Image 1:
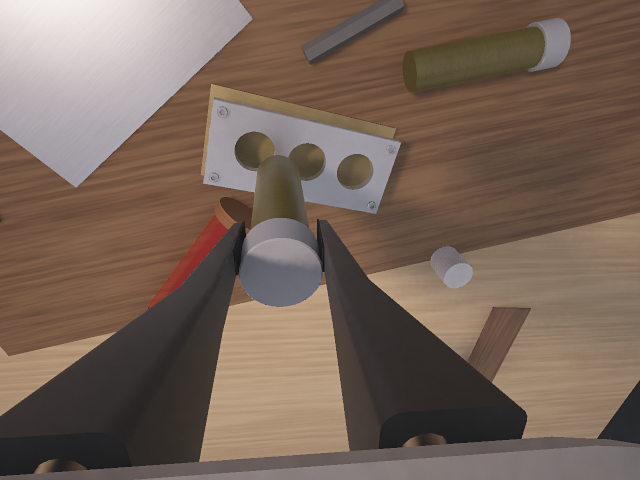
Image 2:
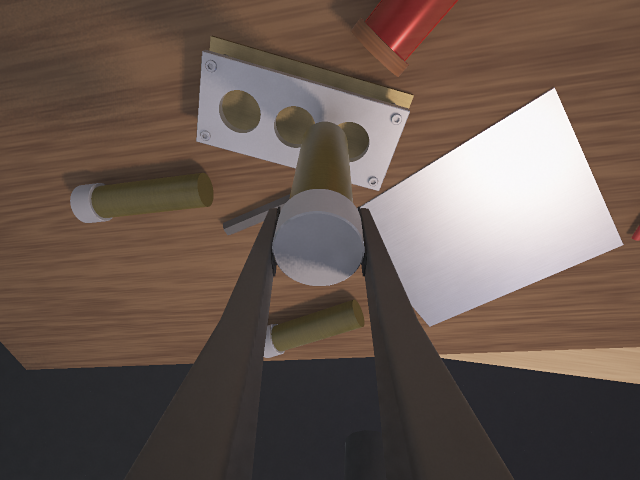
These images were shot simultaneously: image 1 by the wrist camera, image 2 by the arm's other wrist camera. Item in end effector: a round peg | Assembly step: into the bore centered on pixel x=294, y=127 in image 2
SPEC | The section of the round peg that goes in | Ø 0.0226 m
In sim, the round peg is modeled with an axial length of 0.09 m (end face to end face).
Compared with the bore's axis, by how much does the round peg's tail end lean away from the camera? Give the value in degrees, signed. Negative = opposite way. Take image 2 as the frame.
-1.1
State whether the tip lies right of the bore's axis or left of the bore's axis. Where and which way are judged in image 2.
Right
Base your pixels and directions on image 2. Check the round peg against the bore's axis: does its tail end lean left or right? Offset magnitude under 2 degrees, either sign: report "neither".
Right
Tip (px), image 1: (278, 175)
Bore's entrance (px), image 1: (306, 162)
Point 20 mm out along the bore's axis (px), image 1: (311, 173)
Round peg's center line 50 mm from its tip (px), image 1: (279, 218)
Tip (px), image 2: (324, 144)
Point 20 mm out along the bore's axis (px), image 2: (289, 139)
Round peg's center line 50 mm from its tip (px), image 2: (321, 189)
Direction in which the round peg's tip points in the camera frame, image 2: [0.03, -0.55, 0.84]
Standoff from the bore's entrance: 22.8 mm
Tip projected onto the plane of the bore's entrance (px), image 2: (327, 130)
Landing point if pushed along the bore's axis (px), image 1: (276, 162)
